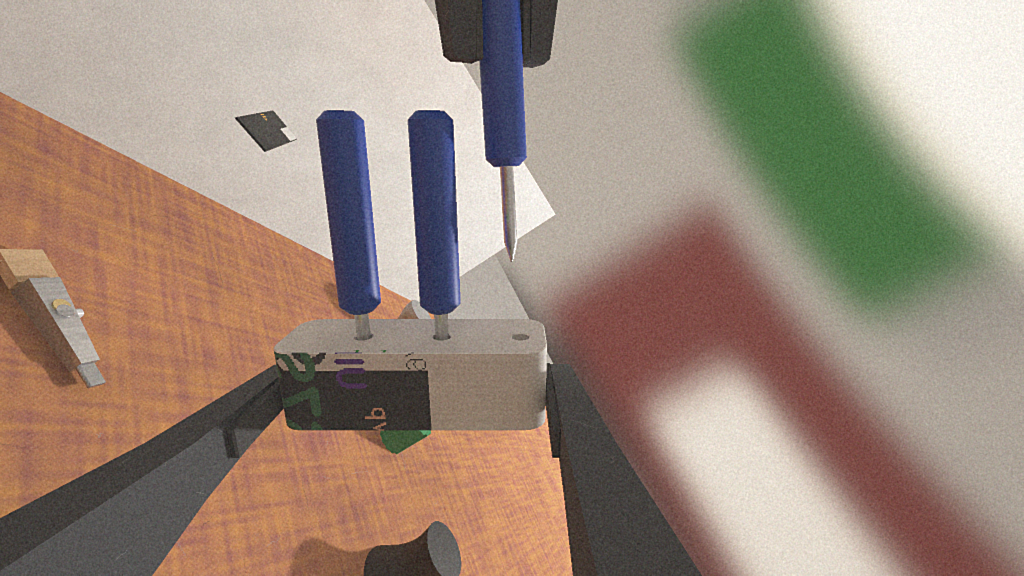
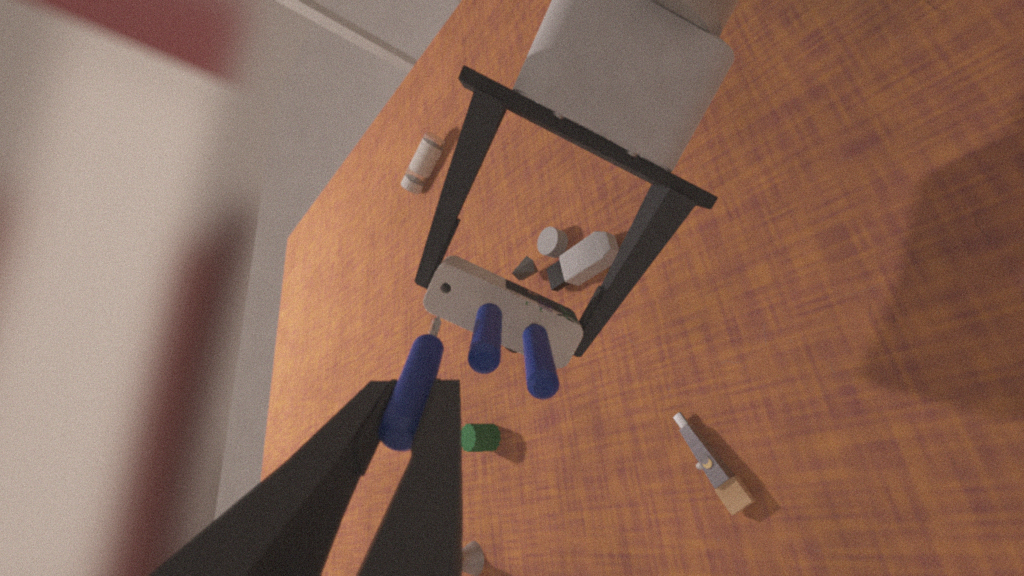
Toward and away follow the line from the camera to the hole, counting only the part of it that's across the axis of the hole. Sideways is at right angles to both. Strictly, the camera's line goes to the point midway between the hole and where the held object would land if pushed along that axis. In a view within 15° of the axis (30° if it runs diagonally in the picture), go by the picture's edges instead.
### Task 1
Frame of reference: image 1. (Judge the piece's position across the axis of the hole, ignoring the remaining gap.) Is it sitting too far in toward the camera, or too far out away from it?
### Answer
Too far out away from it
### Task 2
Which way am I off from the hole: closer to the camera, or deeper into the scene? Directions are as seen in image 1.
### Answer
Deeper into the scene.
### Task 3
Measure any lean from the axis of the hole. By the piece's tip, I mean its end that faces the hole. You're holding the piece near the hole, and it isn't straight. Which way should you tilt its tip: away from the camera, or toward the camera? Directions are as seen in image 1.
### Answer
away
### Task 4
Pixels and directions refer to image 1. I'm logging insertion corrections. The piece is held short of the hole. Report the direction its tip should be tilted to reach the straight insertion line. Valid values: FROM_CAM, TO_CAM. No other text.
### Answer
FROM_CAM
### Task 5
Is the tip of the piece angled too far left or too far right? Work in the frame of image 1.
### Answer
Too far right
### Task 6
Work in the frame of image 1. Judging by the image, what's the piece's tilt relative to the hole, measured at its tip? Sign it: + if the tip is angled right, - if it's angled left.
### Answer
3°
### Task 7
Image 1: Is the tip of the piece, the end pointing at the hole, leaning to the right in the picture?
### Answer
Yes
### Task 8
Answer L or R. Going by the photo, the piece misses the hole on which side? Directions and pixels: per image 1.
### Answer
L
